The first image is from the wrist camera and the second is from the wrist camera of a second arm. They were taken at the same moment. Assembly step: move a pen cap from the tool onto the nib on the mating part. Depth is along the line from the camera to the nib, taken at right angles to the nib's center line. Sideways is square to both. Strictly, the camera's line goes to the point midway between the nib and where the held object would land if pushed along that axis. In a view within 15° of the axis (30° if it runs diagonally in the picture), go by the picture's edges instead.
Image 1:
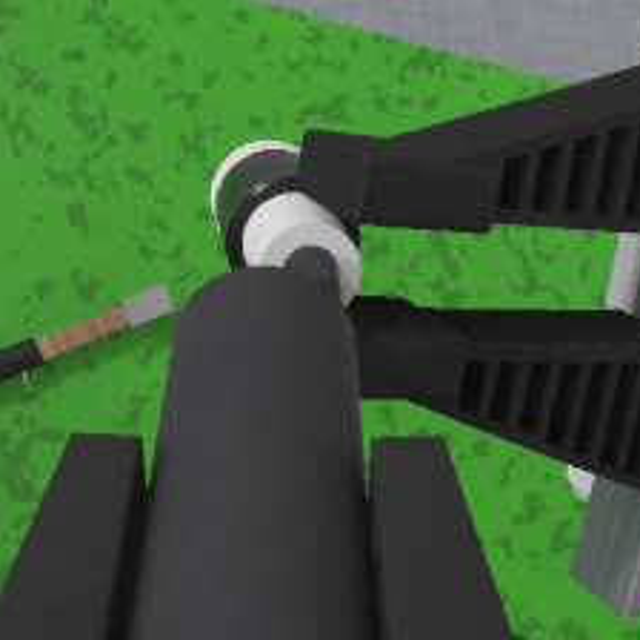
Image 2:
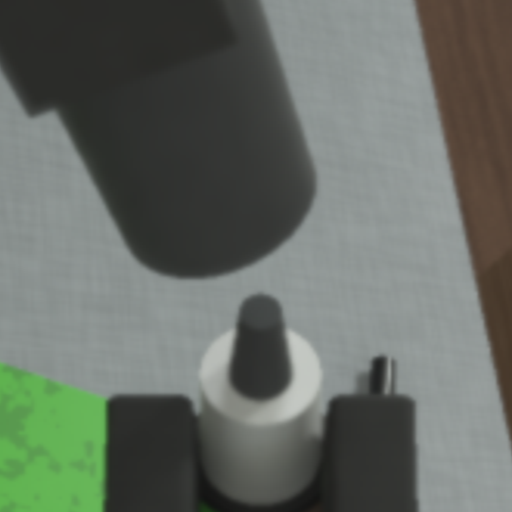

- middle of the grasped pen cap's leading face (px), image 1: [264, 341]
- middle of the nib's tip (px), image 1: [323, 296]
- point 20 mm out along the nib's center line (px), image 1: [360, 361]
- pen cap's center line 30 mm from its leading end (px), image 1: [254, 568]
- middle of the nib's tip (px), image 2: [260, 311]
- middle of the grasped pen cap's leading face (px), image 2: [218, 203]
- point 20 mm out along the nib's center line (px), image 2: [260, 135]
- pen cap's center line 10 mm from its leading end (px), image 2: [178, 107]
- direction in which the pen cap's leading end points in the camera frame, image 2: [0.27, 0.50, 0.82]
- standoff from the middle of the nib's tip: 6.4 mm
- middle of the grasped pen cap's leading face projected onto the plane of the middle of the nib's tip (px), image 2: [221, 254]
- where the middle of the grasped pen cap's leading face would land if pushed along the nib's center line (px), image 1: [257, 321]

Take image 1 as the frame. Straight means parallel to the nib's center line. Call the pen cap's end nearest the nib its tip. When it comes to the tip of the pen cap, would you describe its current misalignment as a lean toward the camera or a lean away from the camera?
Toward

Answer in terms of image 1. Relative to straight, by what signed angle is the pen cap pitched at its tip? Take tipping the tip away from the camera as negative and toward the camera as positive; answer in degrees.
+11°

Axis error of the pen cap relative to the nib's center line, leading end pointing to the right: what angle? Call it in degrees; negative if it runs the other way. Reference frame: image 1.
12

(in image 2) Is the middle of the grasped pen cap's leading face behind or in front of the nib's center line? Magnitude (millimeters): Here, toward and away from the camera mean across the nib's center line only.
behind, 6.0 mm

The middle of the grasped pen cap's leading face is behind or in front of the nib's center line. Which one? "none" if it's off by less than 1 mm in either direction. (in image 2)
behind

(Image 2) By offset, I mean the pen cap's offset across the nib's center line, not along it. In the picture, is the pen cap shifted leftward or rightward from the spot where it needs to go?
It's shifted leftward.

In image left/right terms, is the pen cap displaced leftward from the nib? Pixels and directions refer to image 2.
Yes
